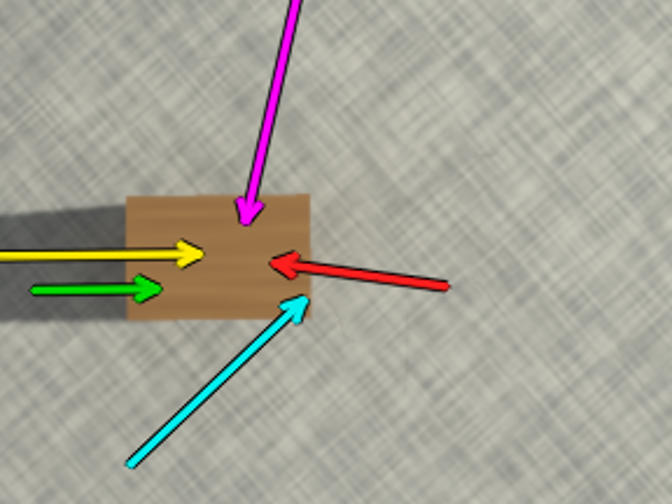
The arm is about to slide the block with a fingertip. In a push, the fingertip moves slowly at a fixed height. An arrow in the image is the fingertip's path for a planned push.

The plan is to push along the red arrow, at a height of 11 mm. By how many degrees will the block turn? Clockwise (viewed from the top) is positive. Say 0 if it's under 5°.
0
